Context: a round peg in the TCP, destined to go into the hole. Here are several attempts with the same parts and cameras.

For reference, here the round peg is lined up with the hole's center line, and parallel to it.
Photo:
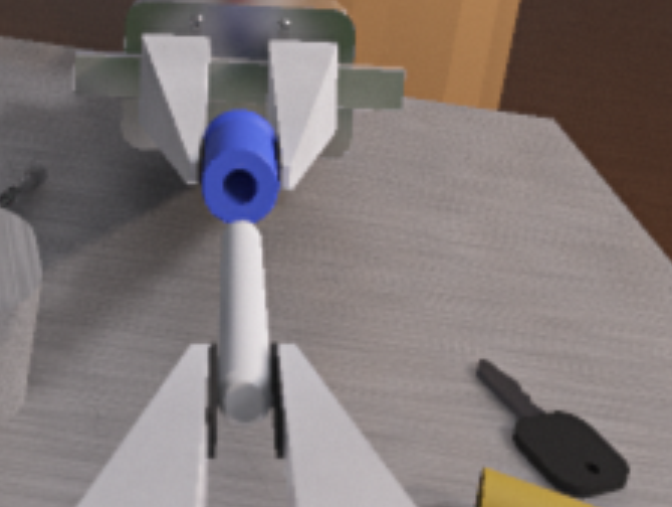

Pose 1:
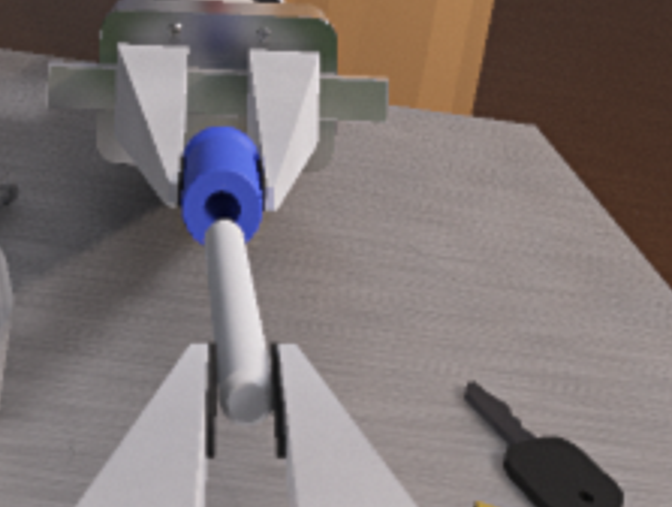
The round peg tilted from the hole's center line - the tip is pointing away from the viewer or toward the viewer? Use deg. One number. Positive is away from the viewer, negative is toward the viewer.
0
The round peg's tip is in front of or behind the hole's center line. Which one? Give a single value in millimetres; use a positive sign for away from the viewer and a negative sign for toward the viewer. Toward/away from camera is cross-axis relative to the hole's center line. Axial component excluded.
-1.7
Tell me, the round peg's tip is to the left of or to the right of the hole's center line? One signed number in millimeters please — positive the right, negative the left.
0.0
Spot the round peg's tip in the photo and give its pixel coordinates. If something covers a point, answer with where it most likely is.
[223, 238]
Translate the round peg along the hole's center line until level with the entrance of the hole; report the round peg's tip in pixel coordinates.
[221, 202]
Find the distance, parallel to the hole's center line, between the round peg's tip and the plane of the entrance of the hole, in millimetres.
24.6 mm

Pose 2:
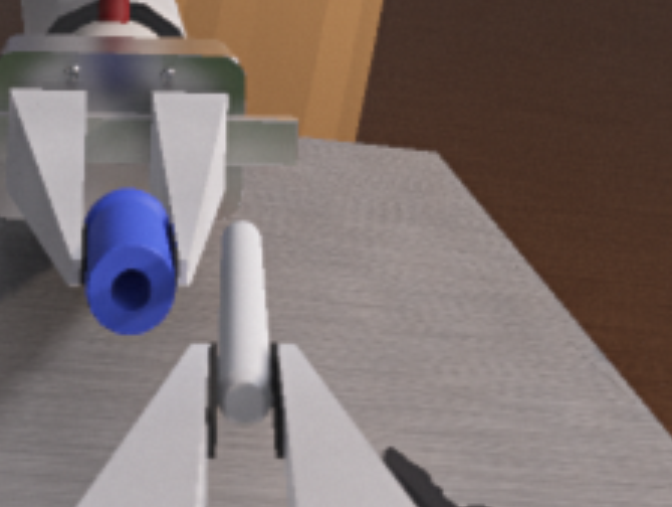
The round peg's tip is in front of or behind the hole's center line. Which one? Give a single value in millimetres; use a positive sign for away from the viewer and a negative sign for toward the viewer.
-4.7
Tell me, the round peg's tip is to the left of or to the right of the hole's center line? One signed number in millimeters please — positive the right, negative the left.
26.6
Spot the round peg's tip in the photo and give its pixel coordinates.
[241, 239]
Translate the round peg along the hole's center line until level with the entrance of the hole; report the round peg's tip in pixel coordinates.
[240, 237]
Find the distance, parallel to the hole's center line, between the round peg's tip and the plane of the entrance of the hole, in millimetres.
1.3 mm

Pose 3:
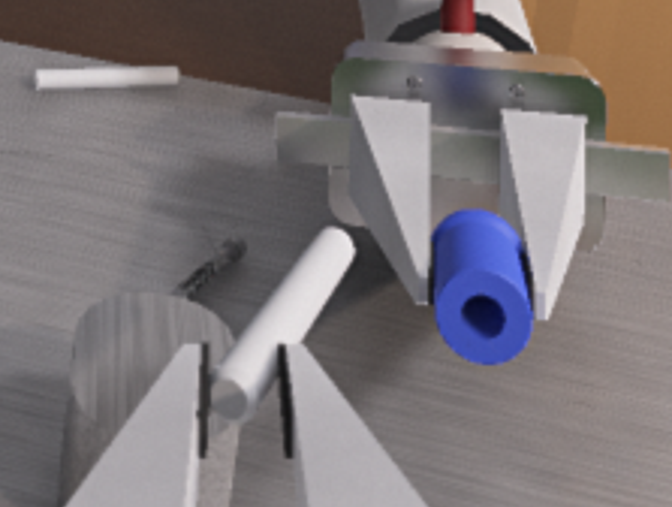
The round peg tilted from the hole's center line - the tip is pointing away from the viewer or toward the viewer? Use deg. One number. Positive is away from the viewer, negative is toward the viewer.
-1
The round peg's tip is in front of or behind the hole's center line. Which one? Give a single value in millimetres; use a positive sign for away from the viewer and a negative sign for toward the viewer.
-10.2
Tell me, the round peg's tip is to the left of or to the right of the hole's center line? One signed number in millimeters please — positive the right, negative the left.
-32.2
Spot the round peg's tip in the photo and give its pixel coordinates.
[335, 246]
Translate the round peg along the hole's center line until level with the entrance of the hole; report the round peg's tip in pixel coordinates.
[335, 245]
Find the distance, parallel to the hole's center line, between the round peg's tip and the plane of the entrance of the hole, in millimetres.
0.6 mm

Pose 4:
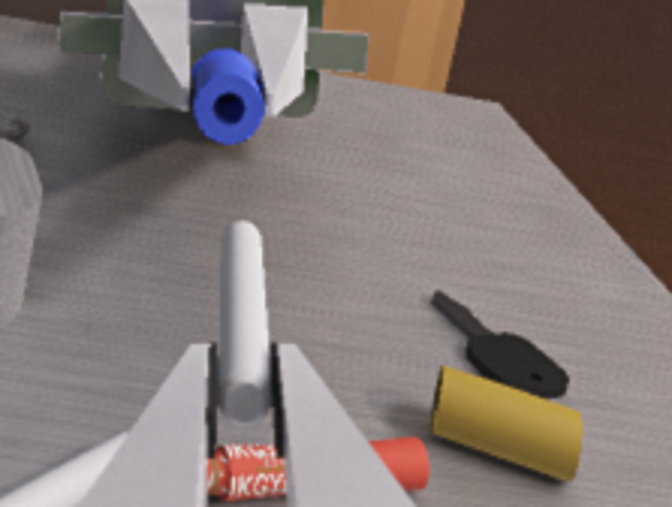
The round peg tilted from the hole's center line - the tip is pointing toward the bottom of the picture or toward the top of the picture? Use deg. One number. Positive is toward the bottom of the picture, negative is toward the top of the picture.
-2
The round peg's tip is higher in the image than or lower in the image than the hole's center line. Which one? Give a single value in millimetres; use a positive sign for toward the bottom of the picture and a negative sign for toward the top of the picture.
16.0
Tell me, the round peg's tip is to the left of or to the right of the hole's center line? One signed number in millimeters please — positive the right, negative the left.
-0.5
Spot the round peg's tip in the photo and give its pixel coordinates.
[241, 239]
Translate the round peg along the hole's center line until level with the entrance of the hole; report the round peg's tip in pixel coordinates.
[227, 165]
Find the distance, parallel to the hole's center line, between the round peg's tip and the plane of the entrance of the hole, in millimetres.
Unclear from nearly end-on: probably 35 to 67 mm. A look from the side would settle it.

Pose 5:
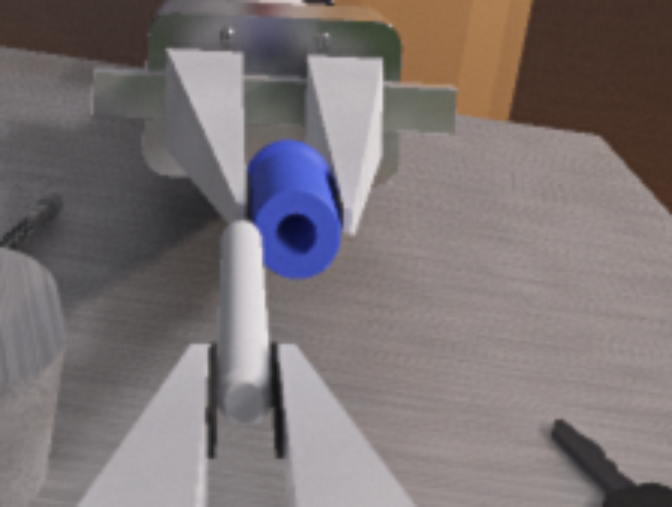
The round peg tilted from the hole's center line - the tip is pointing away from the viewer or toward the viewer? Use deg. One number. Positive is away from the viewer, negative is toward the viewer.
0
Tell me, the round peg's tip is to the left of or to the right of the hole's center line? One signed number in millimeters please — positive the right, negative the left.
-12.6
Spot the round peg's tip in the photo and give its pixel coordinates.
[241, 239]
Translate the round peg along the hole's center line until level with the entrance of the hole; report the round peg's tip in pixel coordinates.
[241, 237]
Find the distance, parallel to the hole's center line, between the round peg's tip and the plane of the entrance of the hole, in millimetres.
1.1 mm

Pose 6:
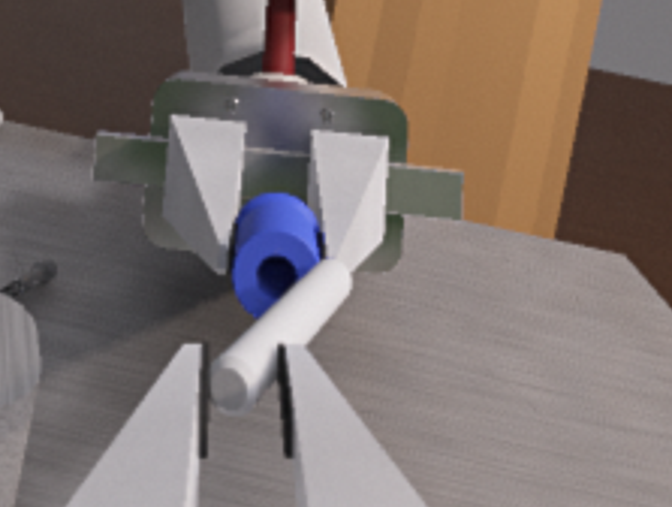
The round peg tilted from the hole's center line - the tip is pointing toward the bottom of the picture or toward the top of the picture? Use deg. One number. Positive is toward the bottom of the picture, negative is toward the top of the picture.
0
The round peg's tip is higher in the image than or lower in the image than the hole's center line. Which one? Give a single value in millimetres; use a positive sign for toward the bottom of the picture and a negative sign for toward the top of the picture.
-0.3
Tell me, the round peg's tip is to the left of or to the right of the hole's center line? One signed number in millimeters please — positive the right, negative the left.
12.4
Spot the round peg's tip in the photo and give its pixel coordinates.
[332, 279]
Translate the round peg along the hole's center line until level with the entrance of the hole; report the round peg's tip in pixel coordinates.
[332, 276]
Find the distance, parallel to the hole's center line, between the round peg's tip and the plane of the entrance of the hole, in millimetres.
Unclear from nearly end-on: probably 0 to 6 mm. A look from the side would settle it.

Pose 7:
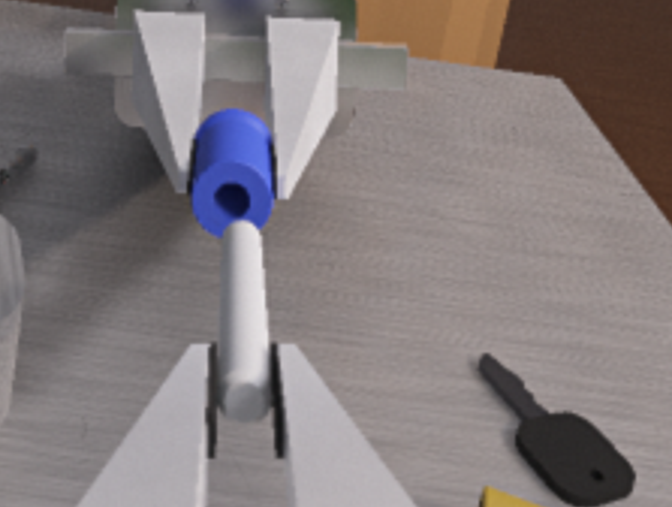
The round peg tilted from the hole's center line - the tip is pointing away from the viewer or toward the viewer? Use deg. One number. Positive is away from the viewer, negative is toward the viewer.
5
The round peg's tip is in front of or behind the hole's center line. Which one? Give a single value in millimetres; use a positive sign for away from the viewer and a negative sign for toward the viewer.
-0.4
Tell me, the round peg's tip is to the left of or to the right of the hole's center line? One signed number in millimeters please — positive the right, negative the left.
2.2
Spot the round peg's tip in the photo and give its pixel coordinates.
[241, 239]
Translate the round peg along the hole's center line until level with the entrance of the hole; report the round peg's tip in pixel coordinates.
[240, 199]
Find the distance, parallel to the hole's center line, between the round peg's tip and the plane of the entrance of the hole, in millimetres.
22.2 mm
